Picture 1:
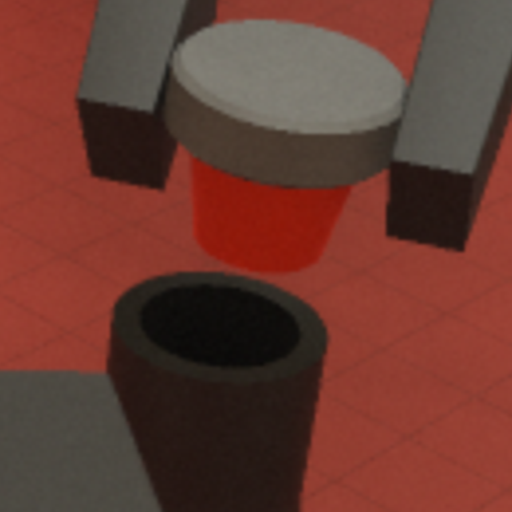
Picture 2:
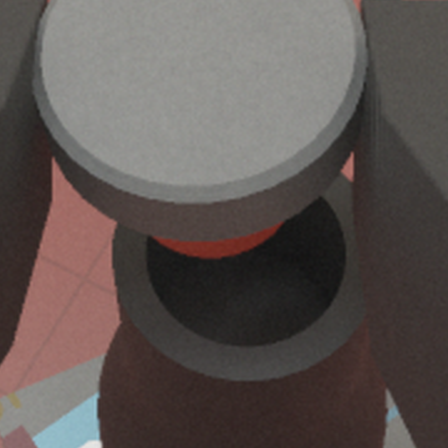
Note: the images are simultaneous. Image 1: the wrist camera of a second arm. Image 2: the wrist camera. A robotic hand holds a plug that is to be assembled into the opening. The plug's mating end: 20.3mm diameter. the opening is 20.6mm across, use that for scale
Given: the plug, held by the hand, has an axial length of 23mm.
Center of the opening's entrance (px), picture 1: [219, 324]
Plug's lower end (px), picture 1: [258, 238]
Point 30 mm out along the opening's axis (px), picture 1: [249, 113]
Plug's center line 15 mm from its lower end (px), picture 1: [279, 132]
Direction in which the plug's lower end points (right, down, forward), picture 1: [-0.08, 0.83, 0.55]
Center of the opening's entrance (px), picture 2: [245, 251]
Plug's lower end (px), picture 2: [212, 180]
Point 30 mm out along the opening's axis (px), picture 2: [249, 104]
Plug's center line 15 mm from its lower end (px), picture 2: [203, 98]
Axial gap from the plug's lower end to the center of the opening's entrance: 14 mm
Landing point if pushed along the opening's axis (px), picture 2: [213, 242]
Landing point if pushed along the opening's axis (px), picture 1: [243, 334]

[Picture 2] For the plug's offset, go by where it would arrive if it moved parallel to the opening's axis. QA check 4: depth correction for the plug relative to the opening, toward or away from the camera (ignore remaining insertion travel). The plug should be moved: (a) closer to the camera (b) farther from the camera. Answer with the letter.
a

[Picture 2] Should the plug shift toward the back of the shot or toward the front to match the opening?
Toward the front

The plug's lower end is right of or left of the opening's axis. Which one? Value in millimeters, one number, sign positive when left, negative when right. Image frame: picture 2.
3

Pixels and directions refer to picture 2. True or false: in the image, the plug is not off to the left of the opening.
False

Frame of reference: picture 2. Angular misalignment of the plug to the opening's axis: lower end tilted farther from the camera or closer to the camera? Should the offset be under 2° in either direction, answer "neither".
neither

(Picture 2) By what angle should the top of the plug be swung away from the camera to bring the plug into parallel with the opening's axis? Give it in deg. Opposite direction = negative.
-1.0
